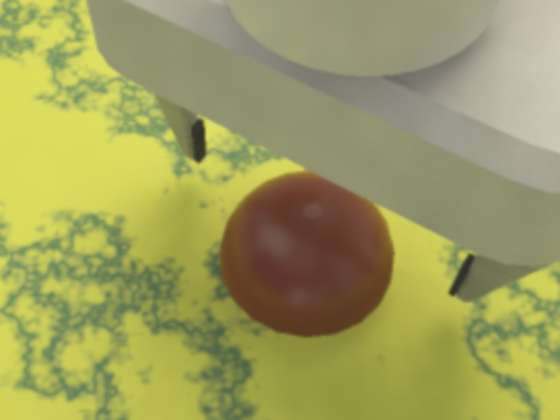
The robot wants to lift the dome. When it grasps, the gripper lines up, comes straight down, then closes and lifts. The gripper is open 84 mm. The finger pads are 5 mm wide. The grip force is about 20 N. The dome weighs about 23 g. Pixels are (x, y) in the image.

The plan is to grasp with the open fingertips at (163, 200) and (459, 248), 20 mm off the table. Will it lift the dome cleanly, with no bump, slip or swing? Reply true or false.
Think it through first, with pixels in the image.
Way in: clear.
The fingers overlap it by 6 mm from their tips.
They meet a corner or a slope.
That's too steep for friction to hold.
Answer: false
